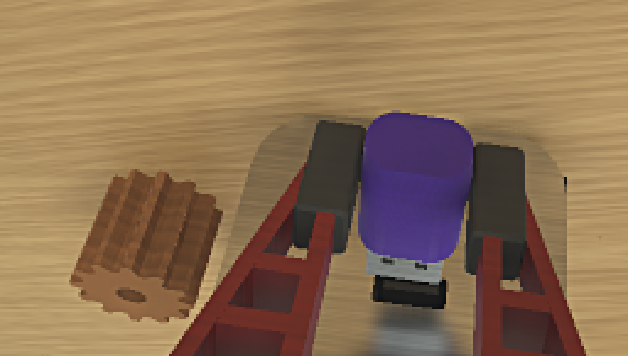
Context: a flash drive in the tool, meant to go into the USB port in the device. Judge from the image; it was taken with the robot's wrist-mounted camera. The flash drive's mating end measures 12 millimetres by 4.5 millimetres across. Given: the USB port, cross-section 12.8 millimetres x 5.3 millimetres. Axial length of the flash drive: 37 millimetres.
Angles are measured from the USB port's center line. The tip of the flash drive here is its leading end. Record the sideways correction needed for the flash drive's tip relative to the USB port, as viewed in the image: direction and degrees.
Right, 5.1°
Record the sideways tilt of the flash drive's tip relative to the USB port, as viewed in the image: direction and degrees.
Left, 5.1°
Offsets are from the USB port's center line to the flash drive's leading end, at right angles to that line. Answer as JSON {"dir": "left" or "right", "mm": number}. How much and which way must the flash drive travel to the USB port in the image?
{"dir": "right", "mm": 0.7}
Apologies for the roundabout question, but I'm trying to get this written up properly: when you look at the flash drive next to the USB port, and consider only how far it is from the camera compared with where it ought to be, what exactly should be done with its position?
Move it farther from the camera
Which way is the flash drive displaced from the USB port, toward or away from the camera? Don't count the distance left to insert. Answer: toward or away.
toward
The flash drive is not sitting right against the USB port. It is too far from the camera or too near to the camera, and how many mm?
Too near to the camera, by 0.6 mm.
